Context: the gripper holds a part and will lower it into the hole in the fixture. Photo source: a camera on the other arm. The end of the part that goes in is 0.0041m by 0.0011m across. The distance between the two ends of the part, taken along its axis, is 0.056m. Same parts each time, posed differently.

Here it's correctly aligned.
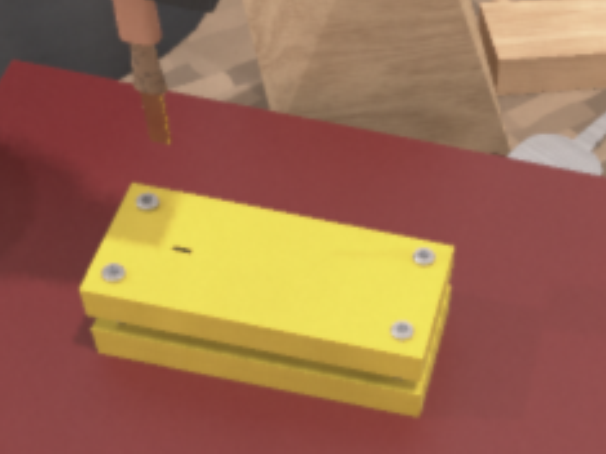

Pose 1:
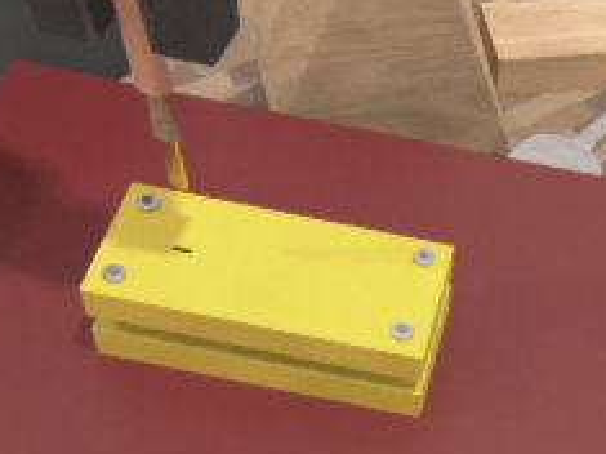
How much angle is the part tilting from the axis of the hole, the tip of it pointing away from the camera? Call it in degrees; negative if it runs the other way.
-2.0
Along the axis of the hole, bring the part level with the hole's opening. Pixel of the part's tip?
(191, 251)

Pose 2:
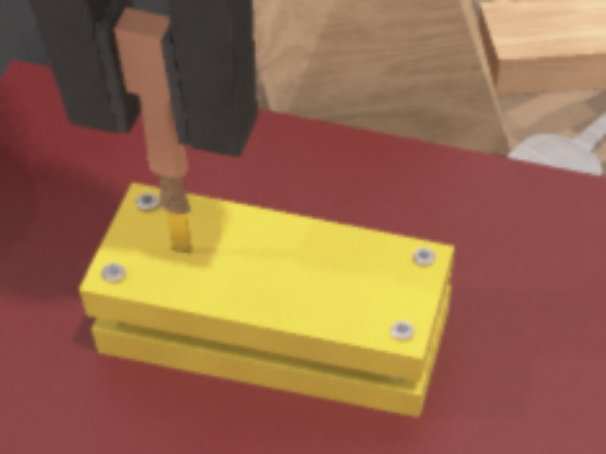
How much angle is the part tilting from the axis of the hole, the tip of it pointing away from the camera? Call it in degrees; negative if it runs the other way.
2.3
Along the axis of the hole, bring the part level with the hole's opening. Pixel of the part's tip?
(182, 249)

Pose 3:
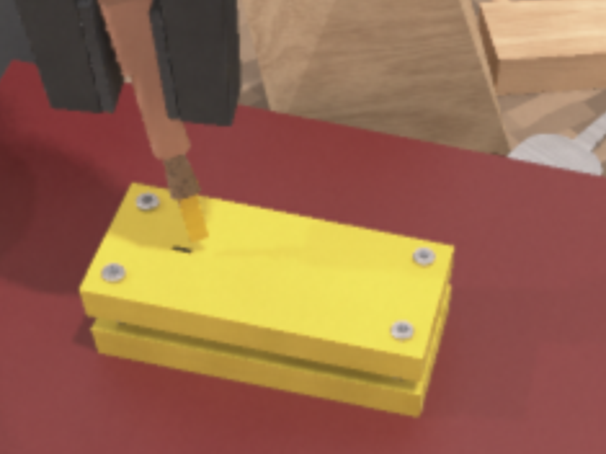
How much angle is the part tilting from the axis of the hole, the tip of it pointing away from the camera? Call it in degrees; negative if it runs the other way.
-3.1
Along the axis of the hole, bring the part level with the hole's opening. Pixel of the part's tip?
(202, 252)

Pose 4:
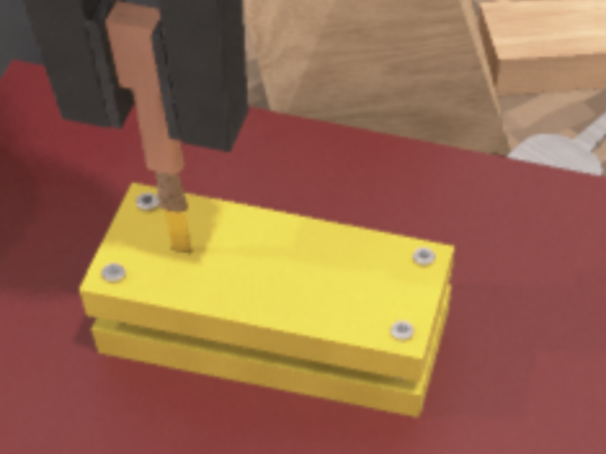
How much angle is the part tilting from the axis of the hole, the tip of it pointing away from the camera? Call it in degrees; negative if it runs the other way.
0.0
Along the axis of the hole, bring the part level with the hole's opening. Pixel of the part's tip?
(182, 249)

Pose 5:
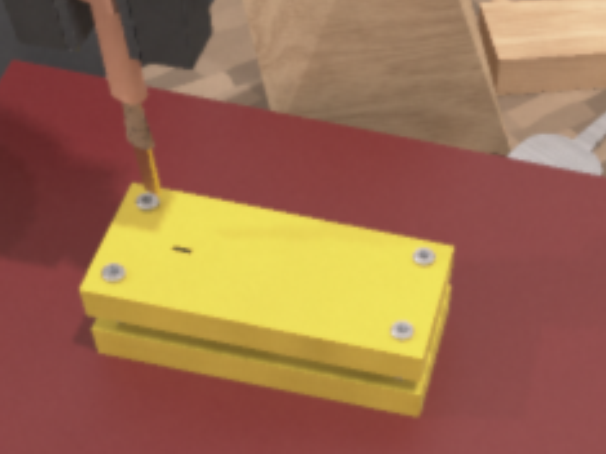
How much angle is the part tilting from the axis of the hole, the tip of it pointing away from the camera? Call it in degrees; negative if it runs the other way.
-3.6
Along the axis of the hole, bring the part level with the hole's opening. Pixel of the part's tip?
(161, 232)

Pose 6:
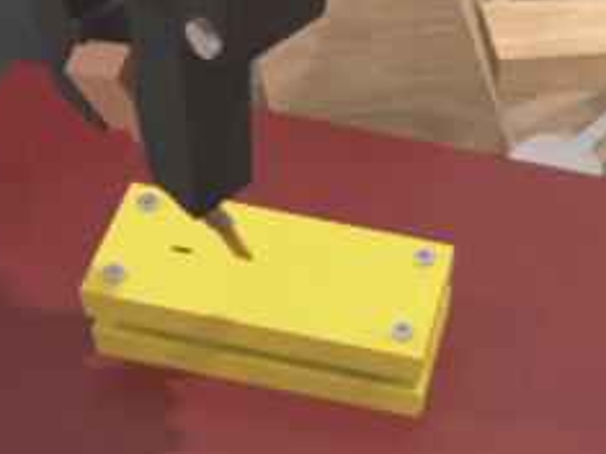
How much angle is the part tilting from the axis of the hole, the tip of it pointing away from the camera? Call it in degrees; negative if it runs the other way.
9.5
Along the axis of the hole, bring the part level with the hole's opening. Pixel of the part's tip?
(254, 329)

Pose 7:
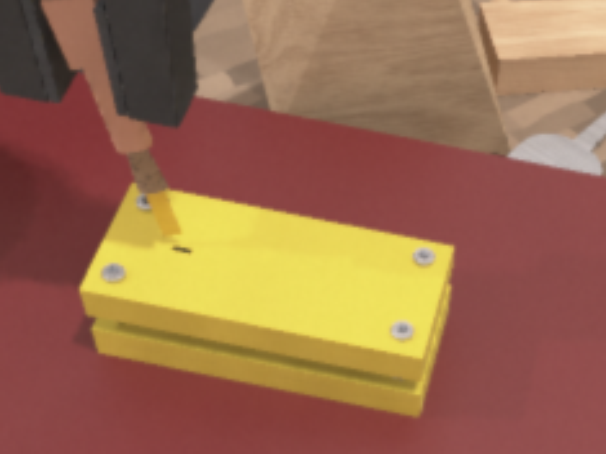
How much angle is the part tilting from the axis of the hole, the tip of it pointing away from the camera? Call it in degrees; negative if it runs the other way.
-4.5
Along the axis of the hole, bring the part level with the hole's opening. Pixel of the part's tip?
(174, 243)
